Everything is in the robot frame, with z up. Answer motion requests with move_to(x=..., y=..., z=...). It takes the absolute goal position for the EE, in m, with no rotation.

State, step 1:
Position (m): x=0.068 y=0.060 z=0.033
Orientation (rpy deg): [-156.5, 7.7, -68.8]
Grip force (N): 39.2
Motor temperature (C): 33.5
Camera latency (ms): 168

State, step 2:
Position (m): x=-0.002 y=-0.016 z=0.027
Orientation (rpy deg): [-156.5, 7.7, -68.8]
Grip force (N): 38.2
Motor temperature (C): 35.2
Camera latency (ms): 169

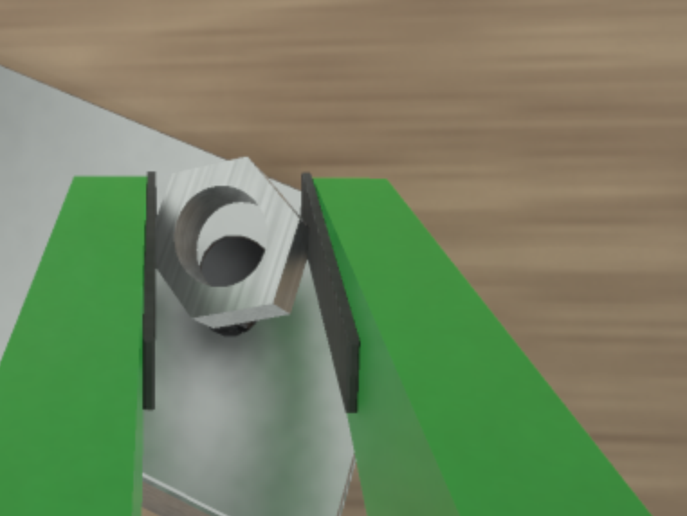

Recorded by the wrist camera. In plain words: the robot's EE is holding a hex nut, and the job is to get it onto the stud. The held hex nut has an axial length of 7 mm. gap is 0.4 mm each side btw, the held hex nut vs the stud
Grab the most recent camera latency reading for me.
169 ms
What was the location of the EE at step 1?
x=0.068 y=0.060 z=0.033
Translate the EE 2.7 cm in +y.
move_to(x=-0.002, y=0.011, z=0.027)
